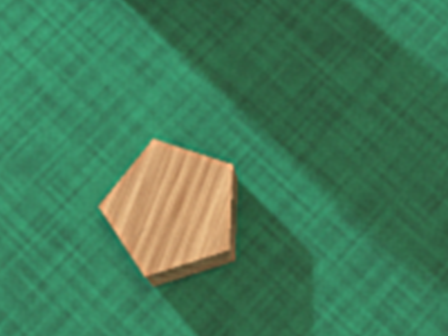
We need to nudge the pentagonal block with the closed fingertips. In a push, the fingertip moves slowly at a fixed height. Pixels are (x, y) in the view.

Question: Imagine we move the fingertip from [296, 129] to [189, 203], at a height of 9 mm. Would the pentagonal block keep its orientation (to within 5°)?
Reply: Yes
